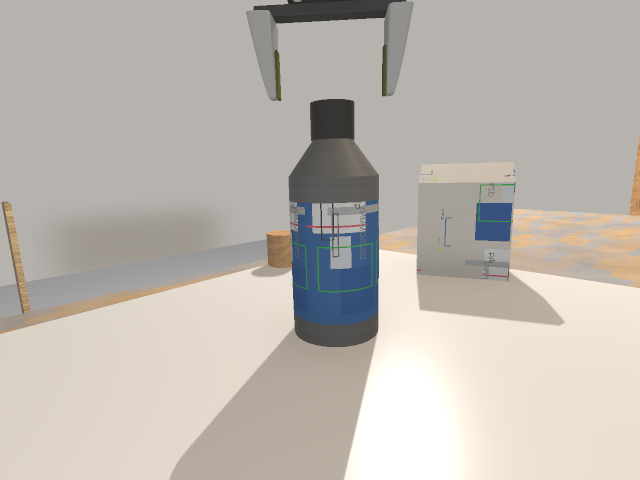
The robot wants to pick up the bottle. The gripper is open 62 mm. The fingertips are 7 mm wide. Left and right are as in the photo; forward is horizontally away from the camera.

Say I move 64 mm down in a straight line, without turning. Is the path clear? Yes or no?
No
